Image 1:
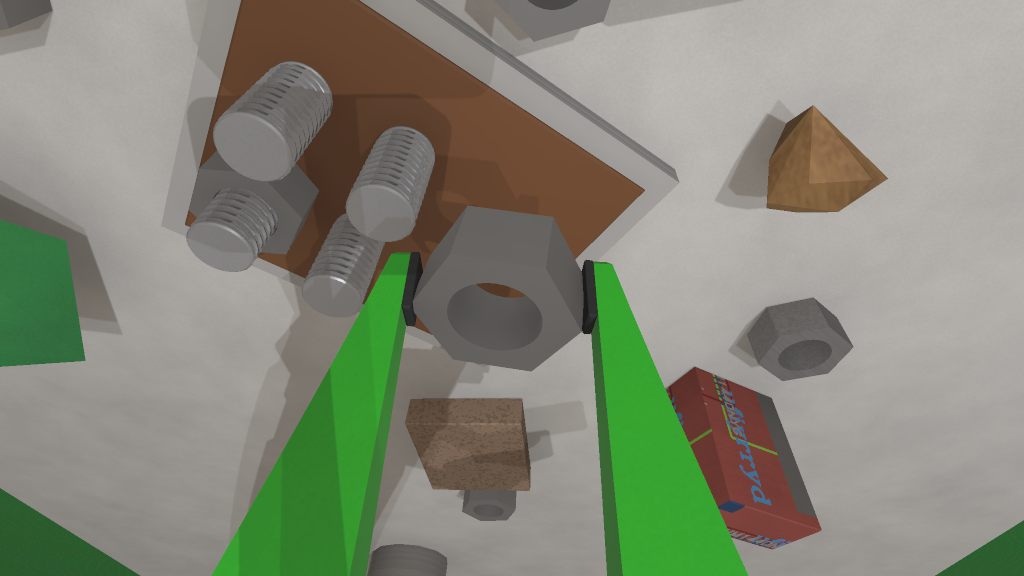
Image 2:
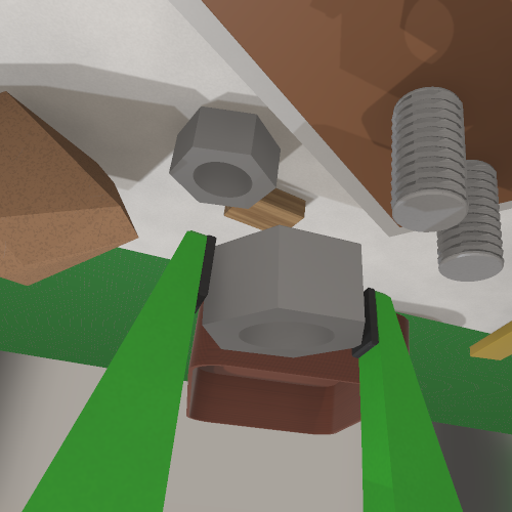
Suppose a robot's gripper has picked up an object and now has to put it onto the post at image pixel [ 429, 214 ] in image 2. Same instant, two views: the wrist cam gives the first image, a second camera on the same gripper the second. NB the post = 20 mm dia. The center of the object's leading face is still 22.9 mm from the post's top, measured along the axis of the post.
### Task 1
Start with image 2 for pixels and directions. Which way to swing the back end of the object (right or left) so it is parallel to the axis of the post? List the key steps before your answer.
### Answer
Leading end at (287, 263)
10 mm back along its center line: (287, 305)
If it were straight, that would be at (283, 304)
The difference has a component of 3.5 px right
At about 4.56 px/mm, that's 3.5 / 4.56 = 0.8 mm
Its back end leans asin(0.8 / 10) = 5° that way, so its leading end points left
Answer: Left
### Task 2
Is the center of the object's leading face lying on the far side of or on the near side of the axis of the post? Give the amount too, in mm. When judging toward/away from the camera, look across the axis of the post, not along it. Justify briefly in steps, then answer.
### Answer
Image 2: leading end at (287, 263), post at (429, 214)
Image 1: leading end at (506, 266), post at (380, 215)
Let g be the gap along the axis, d the offset away from image 2's camera, and s the offset to the right in image 2
s ≈ -33.5 mm
In image 2 it looks 9.2 mm out along the axis: 0.85 g + 0.53 d + 0.08 s = 9.2
In image 1 it looks -0.5 mm out along the axis: 0.64 g - 0.43 d + 0.64 s = -0.5
Solving: g = 23.0 mm, d = -14.5 mm
Answer: Near side, 14.5 mm
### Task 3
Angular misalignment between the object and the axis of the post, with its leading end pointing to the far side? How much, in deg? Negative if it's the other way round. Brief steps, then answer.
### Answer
If it were straight, the object would be seen about 63° from end-on
It's seen about 66° from end-on
Its back end leans 66 - 63 = 3° to the far side, so its leading end points to the near side
Answer: -3
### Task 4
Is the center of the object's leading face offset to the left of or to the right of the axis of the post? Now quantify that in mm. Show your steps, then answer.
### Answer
Leading end at (287, 263), post at (429, 214)
Gap along the axis ≈ 22.9 mm
Pushed straight on, it lands at (296, 179)
Its miss has a component of 134.3 px left
Scale that way ≈ 4.01 px/mm
Offset = 134.3 / 4.01 = 33.5 mm
Answer: Left, 33.5 mm
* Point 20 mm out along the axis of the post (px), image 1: (360, 263)
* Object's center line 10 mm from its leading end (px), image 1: (499, 295)
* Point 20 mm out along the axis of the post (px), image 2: (431, 284)
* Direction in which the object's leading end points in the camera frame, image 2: [0.00, -0.93, 0.37]
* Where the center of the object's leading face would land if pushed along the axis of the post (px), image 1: (511, 210)
